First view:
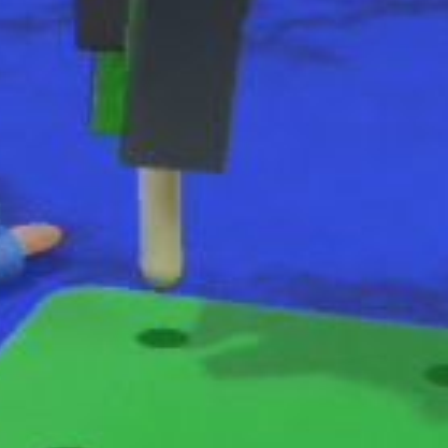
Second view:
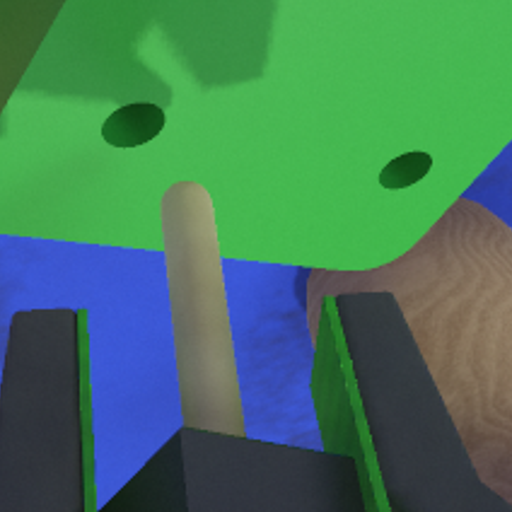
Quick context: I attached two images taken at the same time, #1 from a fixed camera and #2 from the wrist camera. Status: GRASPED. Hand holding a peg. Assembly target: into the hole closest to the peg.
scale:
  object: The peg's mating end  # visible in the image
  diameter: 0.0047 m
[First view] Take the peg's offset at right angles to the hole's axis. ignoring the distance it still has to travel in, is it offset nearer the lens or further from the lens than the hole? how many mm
nearer the lens, 3 mm

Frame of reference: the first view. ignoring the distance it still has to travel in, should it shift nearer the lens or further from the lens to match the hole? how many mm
further from the lens, 3 mm

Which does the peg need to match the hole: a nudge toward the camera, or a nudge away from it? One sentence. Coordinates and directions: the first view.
It needs a nudge away from the camera.

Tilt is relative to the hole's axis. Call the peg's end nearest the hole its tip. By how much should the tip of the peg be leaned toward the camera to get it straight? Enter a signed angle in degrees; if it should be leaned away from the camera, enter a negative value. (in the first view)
-10°
